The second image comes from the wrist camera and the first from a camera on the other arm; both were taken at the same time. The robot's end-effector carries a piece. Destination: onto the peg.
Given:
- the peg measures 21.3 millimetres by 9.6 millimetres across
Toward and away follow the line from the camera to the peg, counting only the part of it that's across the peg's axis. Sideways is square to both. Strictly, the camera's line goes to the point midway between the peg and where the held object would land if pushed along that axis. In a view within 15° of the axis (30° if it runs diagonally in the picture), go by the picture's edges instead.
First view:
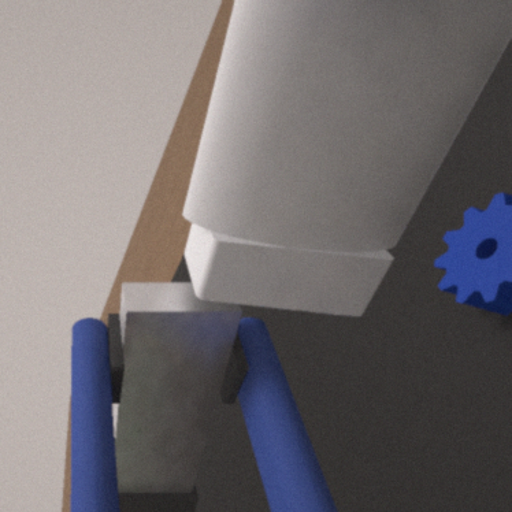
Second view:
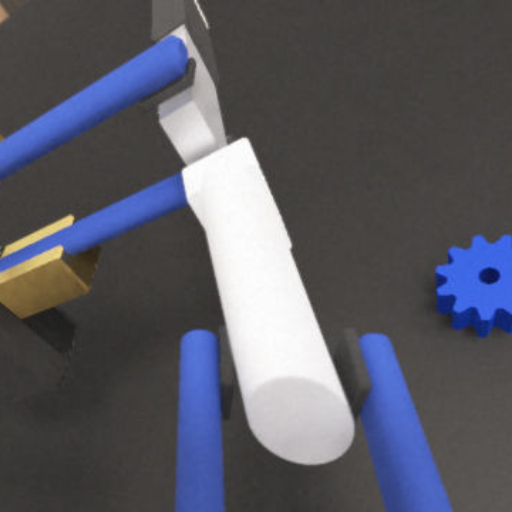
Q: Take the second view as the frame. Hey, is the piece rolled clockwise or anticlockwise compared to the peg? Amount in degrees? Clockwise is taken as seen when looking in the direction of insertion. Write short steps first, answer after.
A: Across its leading end, its midline runs from (204, 211) to (266, 182)
Matched to the peg, that would run from (205, 213) to (265, 180)
So it's rolled about 3° clockwise
Answer: 3 degrees clockwise

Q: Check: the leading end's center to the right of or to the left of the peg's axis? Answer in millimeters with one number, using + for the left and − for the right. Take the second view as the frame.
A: -7.6

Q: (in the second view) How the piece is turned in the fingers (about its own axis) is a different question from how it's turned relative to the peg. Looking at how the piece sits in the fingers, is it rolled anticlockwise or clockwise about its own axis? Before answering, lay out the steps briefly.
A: Across its leading end, its midline runs from (204, 211) to (266, 182)
Square in the fingers, that would run from (201, 199) to (267, 195)
So it's rolled about 27° anticlockwise
Answer: Anticlockwise

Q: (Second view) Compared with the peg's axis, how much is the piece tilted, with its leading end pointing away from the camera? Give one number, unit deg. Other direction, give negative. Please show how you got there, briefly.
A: If it were straight, the piece would be seen about 32° from end-on
It's seen about 37° from end-on
Its tail end leans 37 - 32 = 5° further from the camera, so its leading end points nearer to the camera
Answer: -5

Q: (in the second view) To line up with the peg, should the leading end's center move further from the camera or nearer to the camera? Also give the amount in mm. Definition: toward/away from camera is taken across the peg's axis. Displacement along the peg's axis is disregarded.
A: 15.3 mm nearer

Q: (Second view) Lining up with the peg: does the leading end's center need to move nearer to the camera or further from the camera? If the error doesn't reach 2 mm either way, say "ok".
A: Nearer

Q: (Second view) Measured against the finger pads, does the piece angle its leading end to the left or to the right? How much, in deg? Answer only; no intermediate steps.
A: 8 degrees left

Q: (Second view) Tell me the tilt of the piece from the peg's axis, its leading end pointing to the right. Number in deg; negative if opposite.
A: -4

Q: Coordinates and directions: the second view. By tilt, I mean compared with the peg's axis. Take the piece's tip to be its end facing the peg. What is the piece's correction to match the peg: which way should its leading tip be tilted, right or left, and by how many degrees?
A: Right, 4 degrees
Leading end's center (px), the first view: (266, 282)
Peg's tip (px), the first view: (179, 296)
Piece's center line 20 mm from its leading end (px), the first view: (306, 181)
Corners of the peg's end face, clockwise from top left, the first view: (122, 282), (229, 282), (242, 311), (126, 311)
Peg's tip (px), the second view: (197, 147)
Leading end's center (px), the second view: (234, 197)
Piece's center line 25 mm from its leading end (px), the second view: (253, 258)
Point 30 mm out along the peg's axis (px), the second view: (205, 213)
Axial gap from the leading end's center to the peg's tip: 1.7 mm
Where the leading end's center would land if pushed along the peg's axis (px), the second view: (233, 193)
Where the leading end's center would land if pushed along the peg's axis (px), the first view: (264, 290)

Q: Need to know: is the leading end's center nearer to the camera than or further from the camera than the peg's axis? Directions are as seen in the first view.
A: Further

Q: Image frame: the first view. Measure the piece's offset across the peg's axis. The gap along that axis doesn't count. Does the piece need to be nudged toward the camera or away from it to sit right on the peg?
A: Toward it
